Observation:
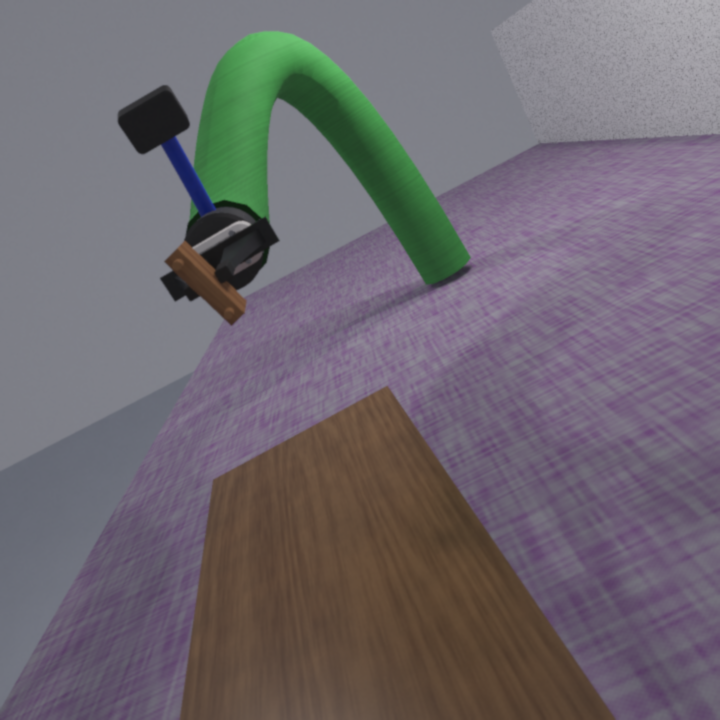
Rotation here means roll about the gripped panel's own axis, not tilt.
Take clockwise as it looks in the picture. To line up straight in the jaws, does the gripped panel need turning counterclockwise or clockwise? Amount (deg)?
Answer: 14 degrees clockwise
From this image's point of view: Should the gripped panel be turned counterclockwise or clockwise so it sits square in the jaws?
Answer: clockwise
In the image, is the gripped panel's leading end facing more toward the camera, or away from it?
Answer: toward
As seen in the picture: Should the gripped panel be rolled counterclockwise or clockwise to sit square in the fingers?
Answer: clockwise
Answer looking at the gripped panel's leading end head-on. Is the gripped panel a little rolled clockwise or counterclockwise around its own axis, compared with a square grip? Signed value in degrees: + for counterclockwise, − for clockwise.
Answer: 14
